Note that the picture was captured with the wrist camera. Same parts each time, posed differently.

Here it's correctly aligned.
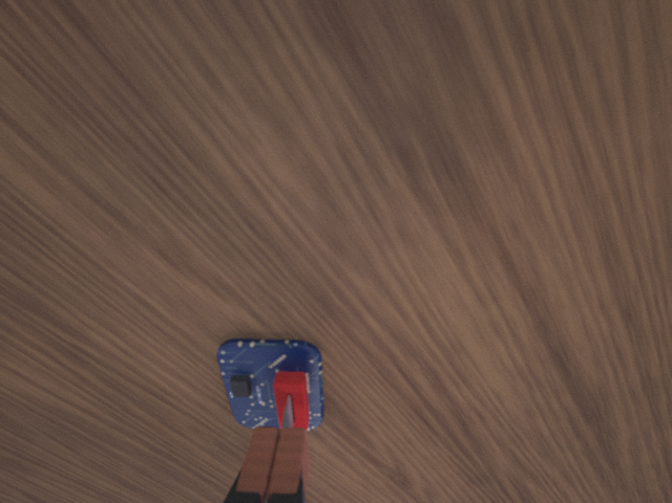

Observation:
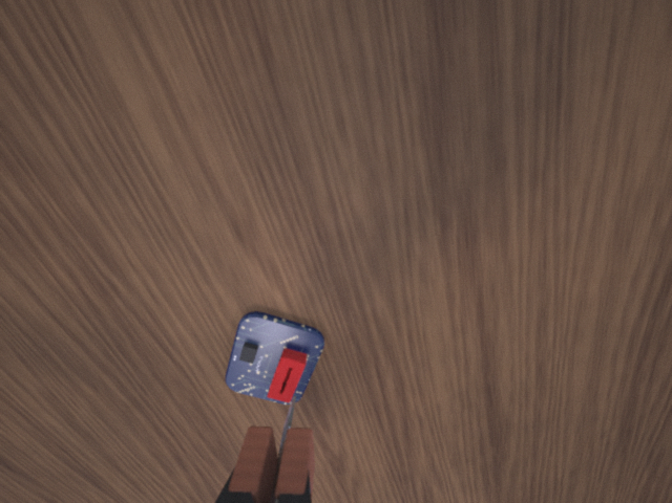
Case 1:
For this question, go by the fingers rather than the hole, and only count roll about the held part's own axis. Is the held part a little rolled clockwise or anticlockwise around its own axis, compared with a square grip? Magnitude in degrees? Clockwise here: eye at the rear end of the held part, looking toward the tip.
17° clockwise

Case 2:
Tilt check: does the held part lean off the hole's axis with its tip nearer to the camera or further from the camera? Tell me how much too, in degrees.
1° nearer

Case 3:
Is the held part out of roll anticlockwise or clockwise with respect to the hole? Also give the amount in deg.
3° anticlockwise

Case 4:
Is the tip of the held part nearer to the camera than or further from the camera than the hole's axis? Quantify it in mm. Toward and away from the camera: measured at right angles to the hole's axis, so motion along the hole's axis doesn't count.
6.8 mm nearer

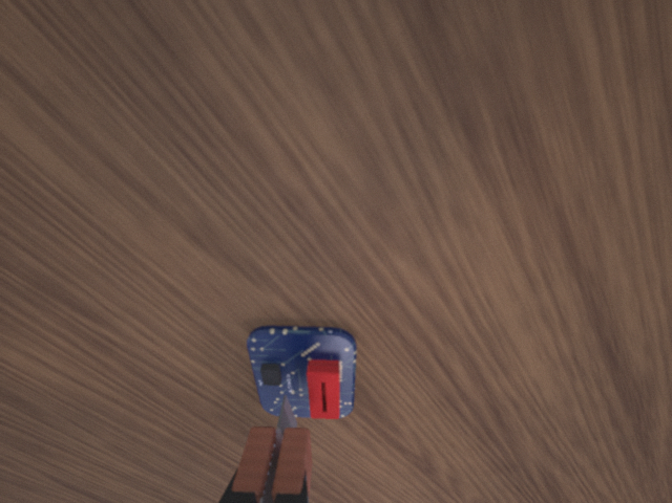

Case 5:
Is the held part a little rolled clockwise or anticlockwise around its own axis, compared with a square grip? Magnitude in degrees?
10° anticlockwise

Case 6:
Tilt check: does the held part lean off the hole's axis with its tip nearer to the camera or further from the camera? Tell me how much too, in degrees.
3° further

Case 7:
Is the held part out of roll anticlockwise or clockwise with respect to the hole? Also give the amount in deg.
10° anticlockwise

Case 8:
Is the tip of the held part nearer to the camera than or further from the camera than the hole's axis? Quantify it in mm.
8.0 mm further

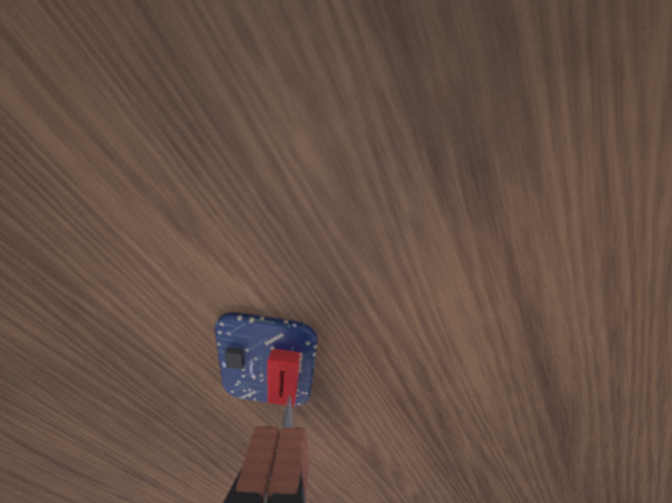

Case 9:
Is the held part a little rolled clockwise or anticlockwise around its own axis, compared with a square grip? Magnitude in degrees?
0°

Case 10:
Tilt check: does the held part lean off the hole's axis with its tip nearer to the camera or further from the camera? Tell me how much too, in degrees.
8° further

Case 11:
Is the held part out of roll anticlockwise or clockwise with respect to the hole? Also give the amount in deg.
8° anticlockwise

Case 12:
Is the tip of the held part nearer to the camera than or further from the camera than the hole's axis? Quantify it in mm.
4.3 mm further

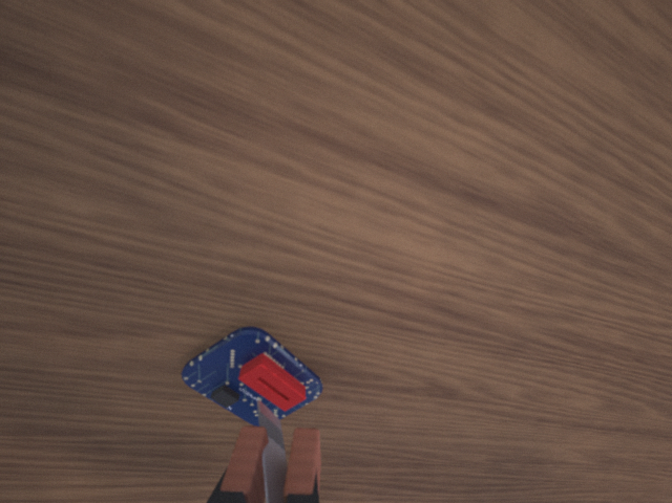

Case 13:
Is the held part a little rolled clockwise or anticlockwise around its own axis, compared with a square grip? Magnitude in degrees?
21° anticlockwise

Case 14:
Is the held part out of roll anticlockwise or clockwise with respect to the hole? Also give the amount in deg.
13° clockwise

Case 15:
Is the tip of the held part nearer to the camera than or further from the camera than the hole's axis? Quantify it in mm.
4.2 mm further

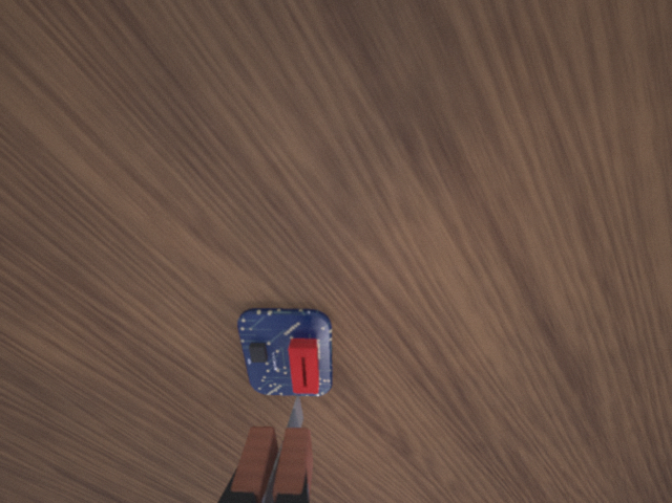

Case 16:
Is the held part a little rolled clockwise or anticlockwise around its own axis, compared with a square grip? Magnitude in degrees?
1° anticlockwise

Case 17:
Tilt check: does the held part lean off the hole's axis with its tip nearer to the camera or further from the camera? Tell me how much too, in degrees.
9° nearer

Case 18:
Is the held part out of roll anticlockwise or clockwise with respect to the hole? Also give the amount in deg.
0°

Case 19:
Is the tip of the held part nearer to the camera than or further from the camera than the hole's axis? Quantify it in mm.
1.4 mm further

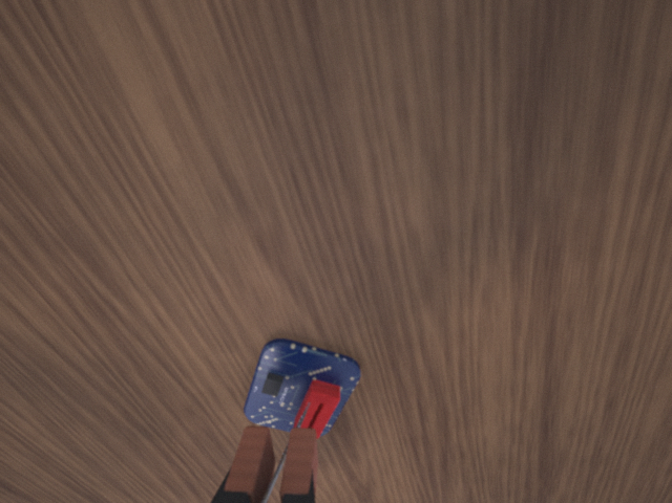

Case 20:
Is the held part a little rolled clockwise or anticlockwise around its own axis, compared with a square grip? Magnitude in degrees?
25° clockwise

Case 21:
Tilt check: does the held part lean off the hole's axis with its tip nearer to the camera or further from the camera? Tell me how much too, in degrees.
16° further

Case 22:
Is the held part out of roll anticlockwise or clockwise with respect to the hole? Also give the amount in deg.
3° clockwise

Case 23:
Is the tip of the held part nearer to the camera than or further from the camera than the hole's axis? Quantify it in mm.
1.1 mm nearer

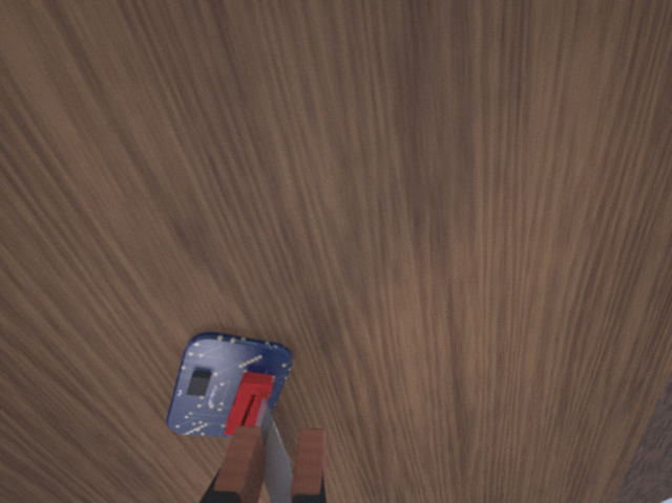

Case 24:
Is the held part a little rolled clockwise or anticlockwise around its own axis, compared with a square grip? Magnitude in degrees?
19° clockwise

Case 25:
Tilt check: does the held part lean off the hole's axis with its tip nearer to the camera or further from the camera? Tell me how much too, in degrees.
10° further

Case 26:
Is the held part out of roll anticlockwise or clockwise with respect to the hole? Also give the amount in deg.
1° anticlockwise
